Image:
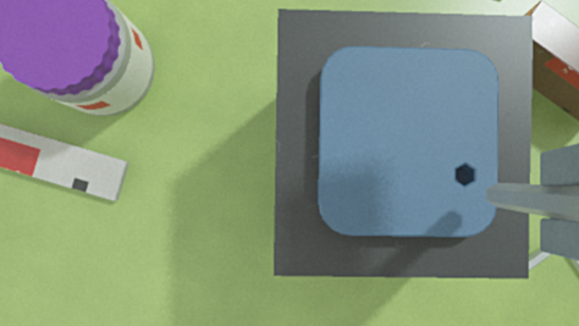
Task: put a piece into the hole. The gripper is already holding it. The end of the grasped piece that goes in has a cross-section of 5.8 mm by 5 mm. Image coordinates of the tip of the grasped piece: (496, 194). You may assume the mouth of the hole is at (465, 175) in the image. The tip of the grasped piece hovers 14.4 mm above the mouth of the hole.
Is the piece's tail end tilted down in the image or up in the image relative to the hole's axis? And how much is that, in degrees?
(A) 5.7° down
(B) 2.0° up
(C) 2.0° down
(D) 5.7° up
C
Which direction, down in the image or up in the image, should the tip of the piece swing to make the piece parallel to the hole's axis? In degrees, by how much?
down, 2.0°
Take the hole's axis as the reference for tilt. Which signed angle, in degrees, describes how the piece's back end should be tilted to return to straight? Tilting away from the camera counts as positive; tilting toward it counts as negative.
+4.4°
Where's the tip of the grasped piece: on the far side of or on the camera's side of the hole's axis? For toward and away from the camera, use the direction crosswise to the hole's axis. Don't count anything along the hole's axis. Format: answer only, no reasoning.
far side
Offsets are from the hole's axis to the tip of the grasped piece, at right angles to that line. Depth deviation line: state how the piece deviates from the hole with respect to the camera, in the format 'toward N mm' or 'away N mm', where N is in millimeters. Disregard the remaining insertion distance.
away 3.1 mm
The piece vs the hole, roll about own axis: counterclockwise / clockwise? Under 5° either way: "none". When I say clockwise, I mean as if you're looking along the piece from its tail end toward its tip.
none
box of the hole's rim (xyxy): [455, 164, 475, 185]
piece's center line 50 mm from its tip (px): (575, 204)
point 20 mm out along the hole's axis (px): (488, 171)
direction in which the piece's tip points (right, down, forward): [0.04, -0.04, 1.00]
